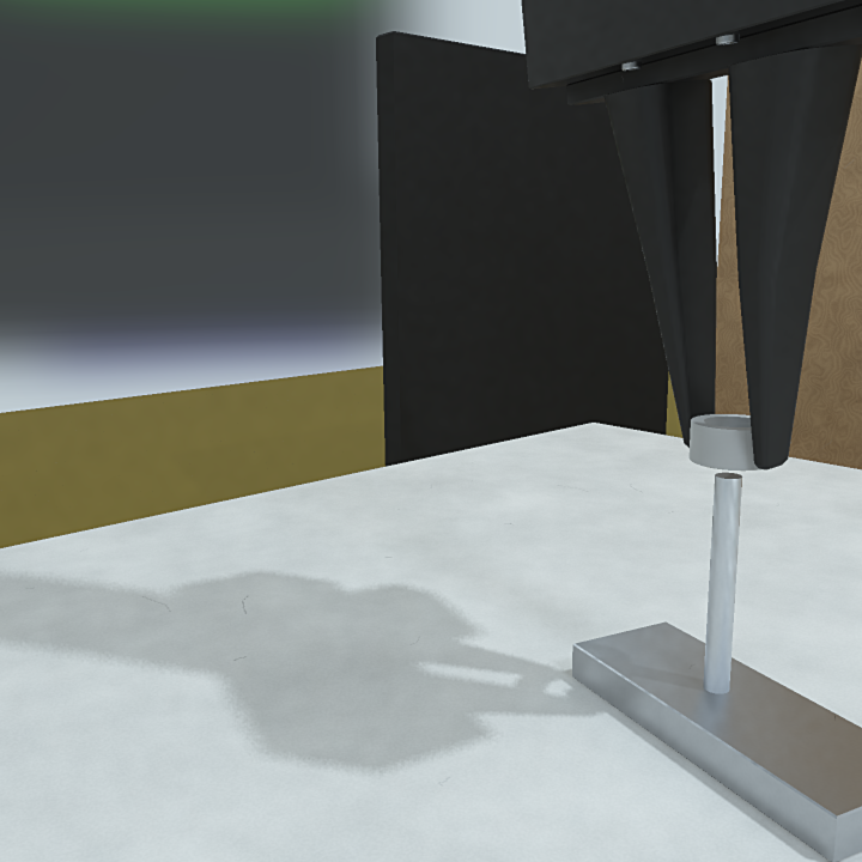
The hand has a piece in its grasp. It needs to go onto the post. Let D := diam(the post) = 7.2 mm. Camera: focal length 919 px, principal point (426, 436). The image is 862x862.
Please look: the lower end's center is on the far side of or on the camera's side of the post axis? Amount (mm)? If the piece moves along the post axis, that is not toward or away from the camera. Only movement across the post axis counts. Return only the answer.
Far side, 0.6 mm
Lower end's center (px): (731, 460)
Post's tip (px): (728, 475)
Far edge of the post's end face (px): (728, 472)
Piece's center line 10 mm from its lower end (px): (733, 425)
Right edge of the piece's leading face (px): (775, 463)
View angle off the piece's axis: 77 degrees
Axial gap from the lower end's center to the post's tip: 4.1 mm
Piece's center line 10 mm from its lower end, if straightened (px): (733, 425)
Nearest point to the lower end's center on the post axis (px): (729, 461)
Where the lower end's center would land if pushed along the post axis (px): (730, 475)
